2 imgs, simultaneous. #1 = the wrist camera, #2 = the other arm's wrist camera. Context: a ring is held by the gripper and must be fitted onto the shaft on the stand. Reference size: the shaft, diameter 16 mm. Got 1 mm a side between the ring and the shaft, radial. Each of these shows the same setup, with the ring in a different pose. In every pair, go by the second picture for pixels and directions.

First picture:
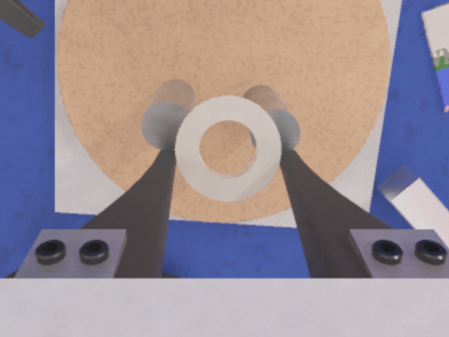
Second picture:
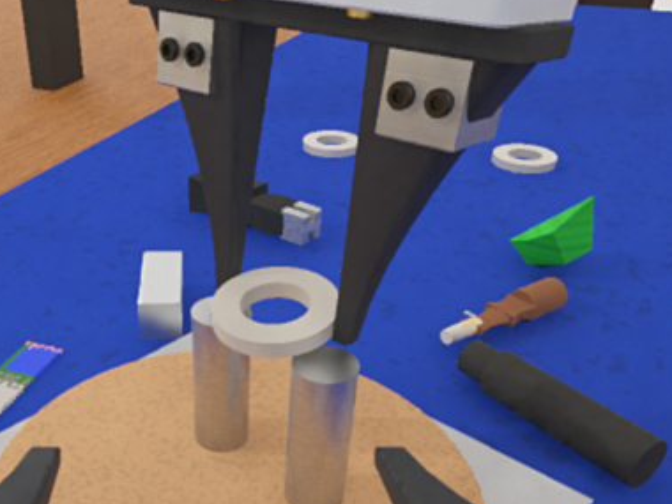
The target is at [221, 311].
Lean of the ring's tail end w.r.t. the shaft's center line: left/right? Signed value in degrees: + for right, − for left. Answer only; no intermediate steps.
-5
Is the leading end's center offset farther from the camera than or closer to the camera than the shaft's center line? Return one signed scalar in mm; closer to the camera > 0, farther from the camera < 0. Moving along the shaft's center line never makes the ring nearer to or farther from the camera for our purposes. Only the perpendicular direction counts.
6.7
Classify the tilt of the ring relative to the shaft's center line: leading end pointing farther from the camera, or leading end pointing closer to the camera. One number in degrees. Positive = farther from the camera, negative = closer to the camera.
6

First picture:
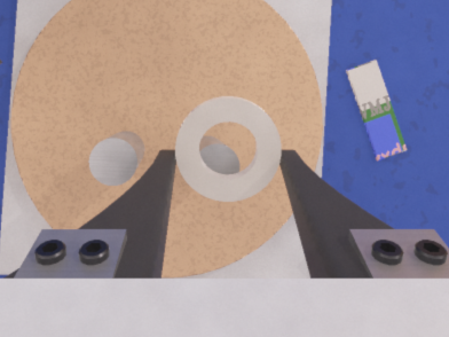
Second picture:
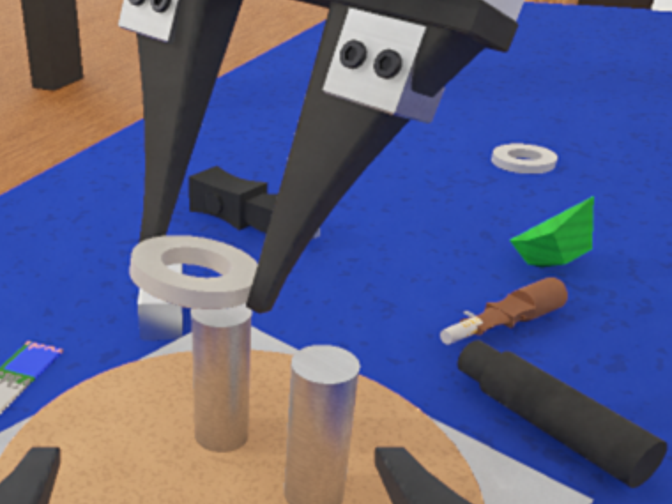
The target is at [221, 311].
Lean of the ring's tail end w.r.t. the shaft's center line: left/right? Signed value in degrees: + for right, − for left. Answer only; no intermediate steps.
10
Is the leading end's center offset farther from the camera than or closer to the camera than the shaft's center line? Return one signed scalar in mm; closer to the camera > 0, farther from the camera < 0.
4.4
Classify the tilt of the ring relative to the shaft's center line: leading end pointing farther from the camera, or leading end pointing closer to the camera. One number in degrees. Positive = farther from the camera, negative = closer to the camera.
-3

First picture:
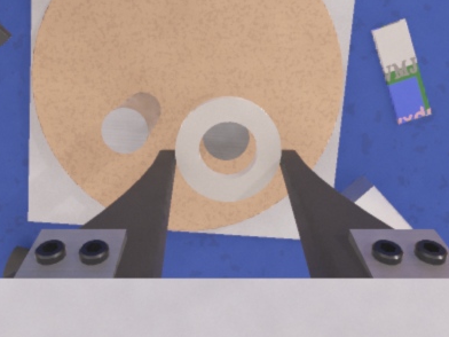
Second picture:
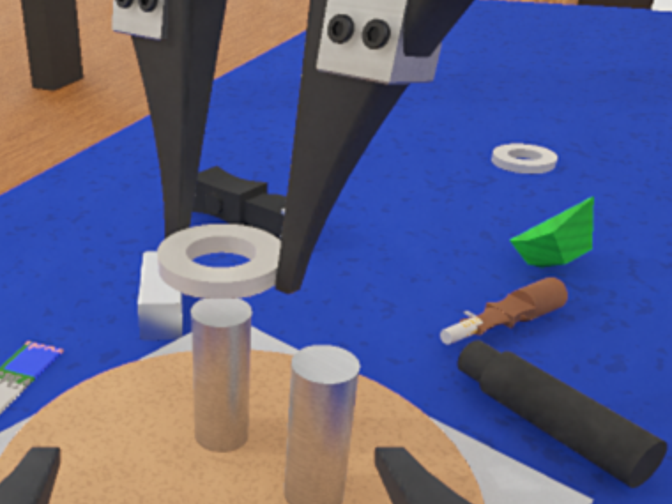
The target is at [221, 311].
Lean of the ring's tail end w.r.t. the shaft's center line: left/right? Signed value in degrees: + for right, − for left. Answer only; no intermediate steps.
0
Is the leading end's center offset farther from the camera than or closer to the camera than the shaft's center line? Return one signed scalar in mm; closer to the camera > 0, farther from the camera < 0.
0.0
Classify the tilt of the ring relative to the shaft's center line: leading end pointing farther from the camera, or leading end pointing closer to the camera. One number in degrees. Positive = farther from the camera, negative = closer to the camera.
0

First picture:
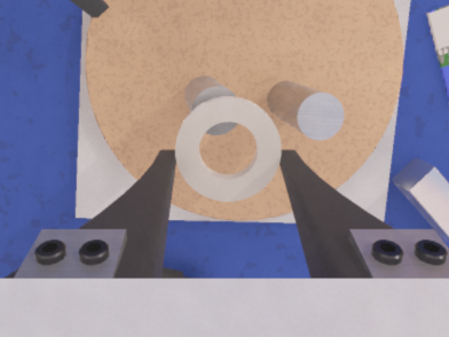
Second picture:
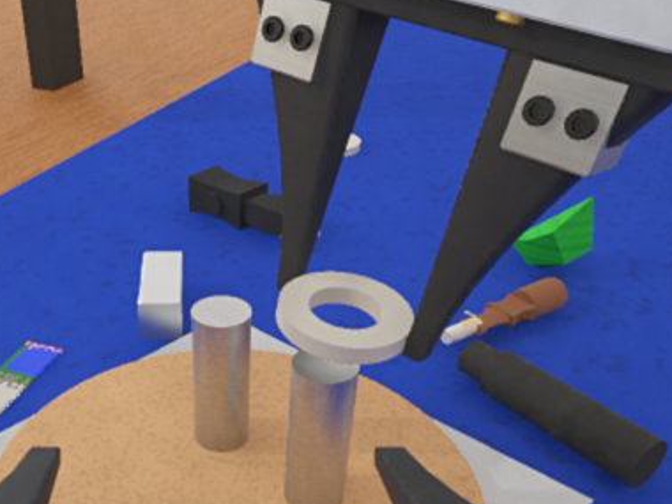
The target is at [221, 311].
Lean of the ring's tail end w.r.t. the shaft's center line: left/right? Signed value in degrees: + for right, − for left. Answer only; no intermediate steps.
5
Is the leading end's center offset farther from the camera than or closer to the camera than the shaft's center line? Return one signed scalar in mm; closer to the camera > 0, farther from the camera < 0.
12.1
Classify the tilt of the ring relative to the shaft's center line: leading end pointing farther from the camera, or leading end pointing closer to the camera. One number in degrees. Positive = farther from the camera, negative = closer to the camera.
3

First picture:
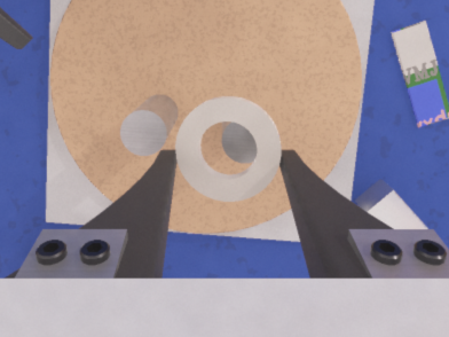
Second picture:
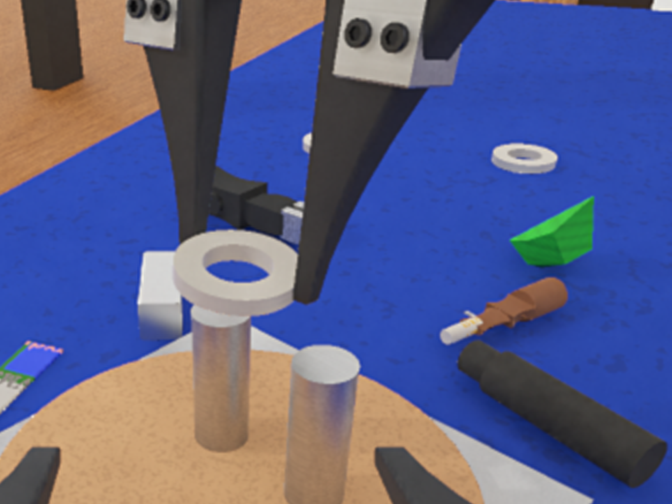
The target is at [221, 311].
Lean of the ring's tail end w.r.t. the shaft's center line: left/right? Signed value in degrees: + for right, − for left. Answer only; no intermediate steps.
4
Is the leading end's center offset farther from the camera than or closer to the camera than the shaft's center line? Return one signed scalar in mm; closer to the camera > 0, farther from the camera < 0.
4.3
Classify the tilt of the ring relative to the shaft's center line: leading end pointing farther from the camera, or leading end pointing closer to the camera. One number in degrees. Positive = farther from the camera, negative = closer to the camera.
4

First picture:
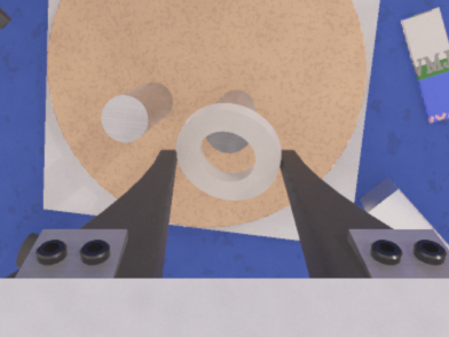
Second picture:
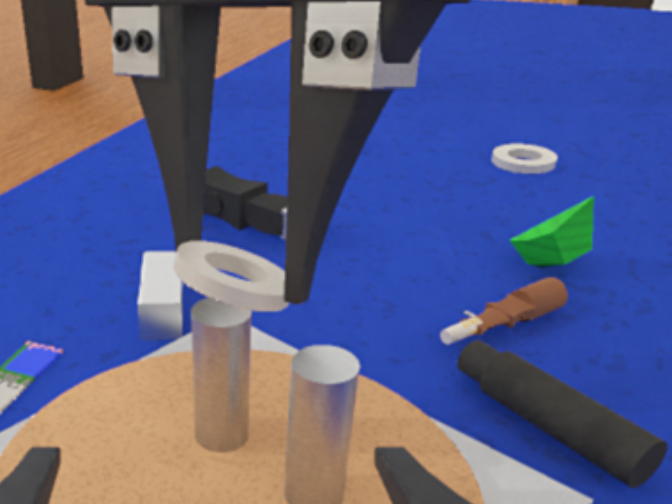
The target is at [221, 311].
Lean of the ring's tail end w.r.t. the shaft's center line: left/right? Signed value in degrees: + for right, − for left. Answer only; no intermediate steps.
18
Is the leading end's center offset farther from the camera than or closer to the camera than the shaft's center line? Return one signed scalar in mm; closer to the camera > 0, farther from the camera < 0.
-4.4
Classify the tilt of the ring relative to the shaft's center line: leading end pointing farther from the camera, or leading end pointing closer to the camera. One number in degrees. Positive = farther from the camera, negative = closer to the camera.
-9
